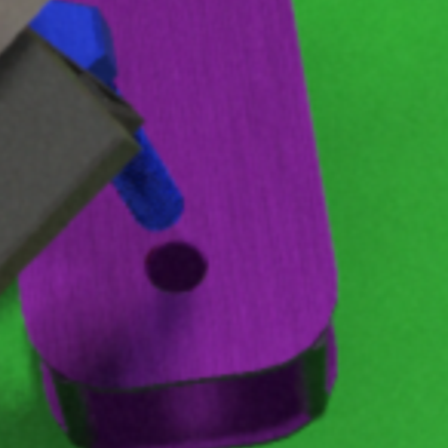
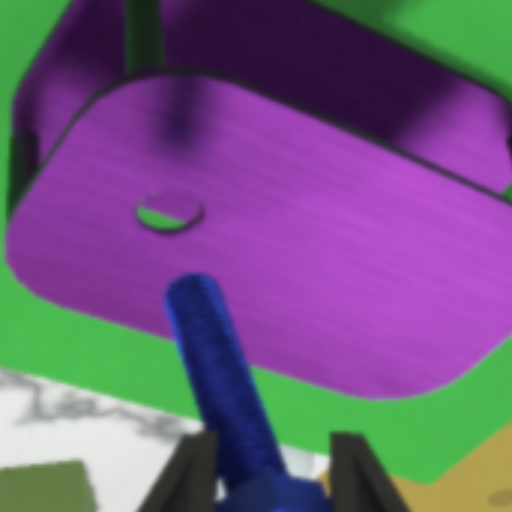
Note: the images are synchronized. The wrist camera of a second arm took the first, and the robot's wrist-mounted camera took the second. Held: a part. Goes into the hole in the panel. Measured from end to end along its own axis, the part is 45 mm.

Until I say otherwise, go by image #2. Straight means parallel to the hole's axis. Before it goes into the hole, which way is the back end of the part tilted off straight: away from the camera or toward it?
The back end is tilted 10° toward the camera.

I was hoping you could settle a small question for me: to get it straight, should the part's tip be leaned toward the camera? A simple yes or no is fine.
Yes

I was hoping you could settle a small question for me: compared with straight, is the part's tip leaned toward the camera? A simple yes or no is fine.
No

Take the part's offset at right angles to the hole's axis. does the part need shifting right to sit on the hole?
no

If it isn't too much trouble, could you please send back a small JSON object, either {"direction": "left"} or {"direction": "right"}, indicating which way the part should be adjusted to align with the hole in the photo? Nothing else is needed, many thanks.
{"direction": "left"}

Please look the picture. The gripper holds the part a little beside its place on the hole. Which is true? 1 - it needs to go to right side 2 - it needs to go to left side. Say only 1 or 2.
2

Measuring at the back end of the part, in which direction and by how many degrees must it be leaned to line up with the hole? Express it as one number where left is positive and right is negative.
+9°

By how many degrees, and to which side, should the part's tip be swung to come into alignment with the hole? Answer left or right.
9 degrees, right
